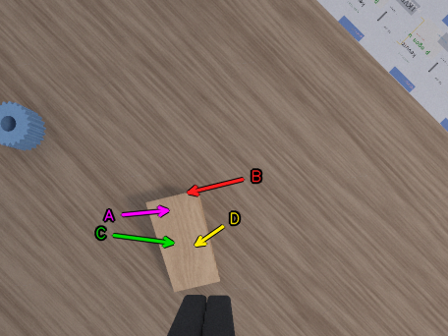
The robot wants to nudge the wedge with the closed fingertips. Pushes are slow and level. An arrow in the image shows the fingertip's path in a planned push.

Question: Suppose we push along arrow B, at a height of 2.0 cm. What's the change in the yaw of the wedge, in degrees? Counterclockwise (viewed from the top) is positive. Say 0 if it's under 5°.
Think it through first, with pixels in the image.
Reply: The push goes from (242, 179) to (189, 192).
In the image, it goes mostly left.
The center of mass is at (182, 230).
The push's line passes above the center of mass.
Pushing left, above the center of mass, turns it counterclockwise.
Answer: 16
